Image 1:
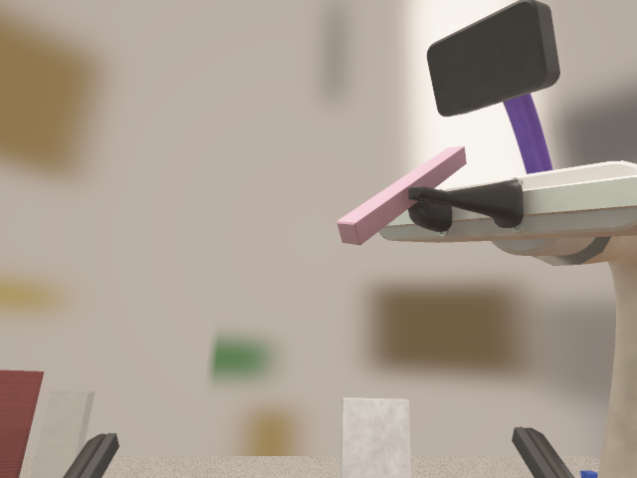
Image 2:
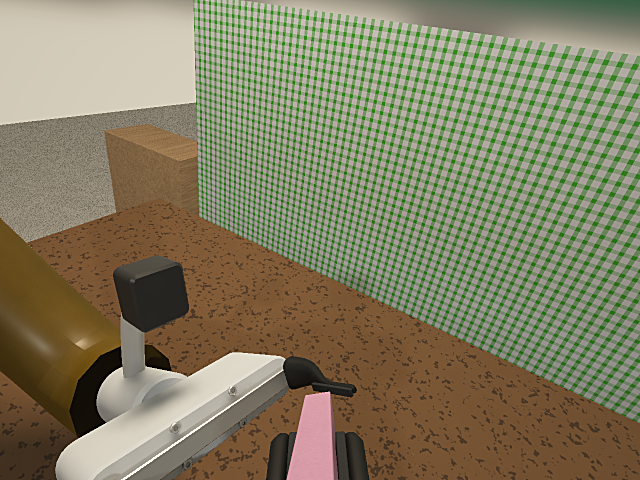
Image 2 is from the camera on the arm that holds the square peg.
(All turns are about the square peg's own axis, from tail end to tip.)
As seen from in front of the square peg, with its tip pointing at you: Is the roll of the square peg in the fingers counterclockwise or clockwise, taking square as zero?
clockwise
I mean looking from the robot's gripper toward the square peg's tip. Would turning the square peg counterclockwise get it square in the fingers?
no
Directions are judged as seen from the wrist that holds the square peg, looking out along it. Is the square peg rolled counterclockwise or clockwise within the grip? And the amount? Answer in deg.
counterclockwise, 8 deg
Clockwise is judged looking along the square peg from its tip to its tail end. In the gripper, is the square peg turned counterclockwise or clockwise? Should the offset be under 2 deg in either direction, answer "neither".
clockwise
